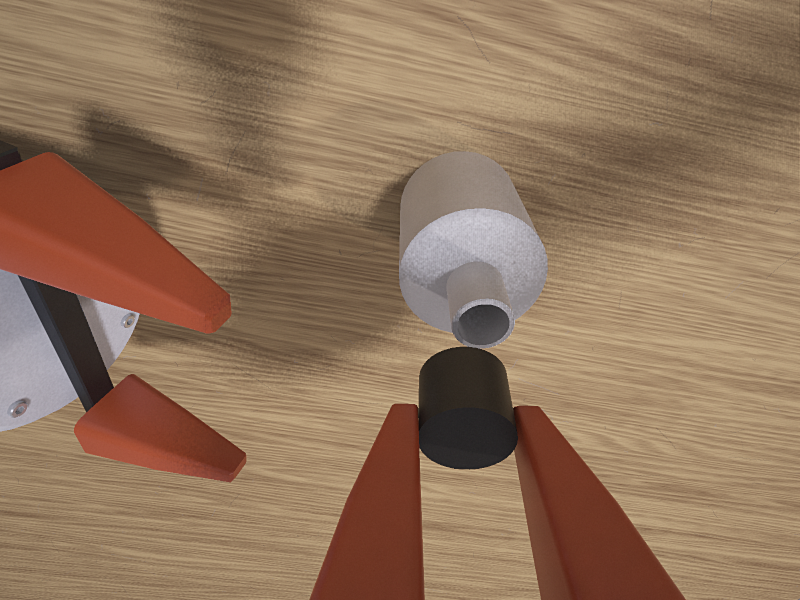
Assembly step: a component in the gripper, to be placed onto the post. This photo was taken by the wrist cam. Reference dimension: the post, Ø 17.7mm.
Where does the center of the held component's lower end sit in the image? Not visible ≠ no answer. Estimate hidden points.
(462, 378)
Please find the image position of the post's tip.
(483, 325)
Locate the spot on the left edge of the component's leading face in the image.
(419, 383)
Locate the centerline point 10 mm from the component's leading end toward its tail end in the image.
(464, 407)
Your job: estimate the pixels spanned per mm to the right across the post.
3.6
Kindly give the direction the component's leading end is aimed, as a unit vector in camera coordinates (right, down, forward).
[0.05, -0.60, 0.80]
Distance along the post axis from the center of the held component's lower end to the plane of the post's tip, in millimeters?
13.5 mm
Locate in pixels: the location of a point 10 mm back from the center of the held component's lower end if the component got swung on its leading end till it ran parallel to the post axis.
(466, 406)
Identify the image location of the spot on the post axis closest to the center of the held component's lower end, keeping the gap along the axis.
(490, 358)
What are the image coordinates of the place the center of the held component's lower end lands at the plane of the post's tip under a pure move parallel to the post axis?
(457, 344)
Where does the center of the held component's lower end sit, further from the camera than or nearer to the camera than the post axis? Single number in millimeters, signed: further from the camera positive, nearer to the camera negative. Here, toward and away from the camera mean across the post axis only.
5.5
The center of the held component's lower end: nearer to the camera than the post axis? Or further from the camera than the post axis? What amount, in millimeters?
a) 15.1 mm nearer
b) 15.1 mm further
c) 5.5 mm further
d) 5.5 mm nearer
c
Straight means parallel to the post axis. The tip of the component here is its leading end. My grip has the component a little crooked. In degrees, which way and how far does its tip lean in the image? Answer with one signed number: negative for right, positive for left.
-2.7°
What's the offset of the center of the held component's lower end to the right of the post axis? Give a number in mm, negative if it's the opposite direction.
-7.9
